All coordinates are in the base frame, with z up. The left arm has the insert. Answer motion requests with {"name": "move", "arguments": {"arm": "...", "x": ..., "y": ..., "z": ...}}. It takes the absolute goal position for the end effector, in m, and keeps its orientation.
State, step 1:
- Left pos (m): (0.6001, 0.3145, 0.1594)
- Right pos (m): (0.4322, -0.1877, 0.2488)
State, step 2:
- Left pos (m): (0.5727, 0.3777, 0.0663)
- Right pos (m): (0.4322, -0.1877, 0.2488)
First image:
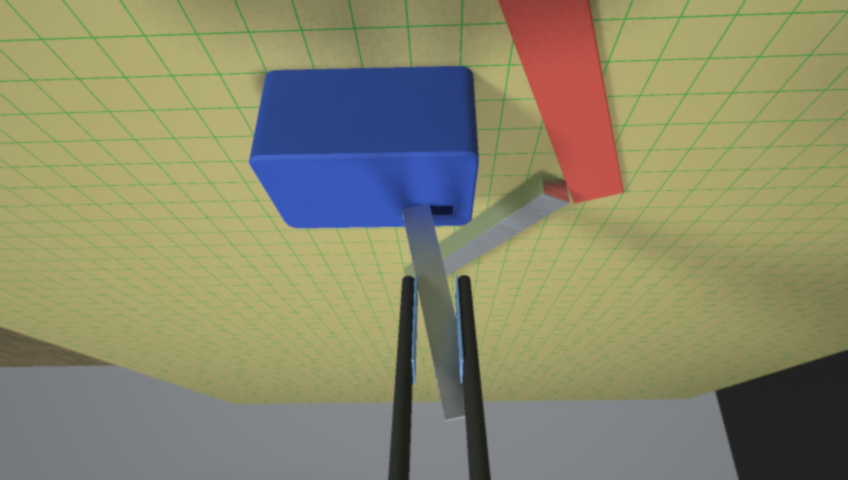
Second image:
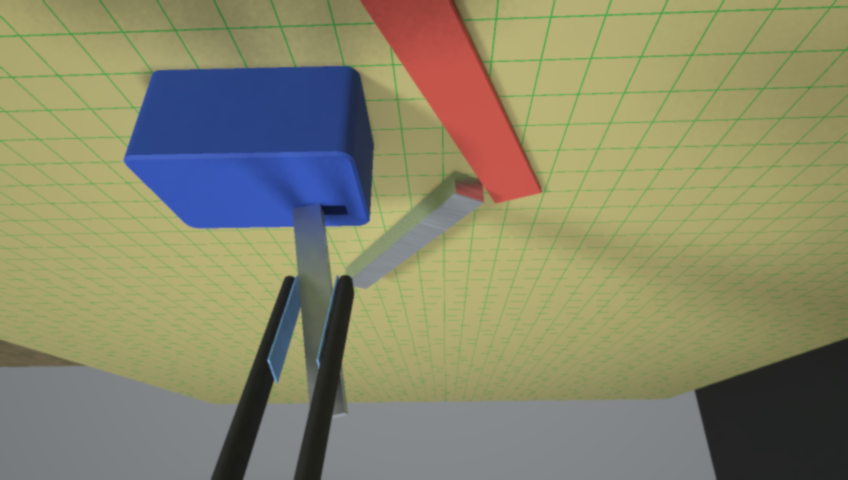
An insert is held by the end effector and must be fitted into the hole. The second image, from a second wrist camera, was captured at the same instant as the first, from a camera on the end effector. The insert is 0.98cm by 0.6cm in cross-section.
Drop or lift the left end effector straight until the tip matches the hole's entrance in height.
{"name": "move", "arguments": {"arm": "left", "x": 0.5727, "y": 0.3777, "z": 0.0652}}
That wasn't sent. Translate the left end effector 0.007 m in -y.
{"name": "move", "arguments": {"arm": "left", "x": 0.5727, "y": 0.3707, "z": 0.0663}}
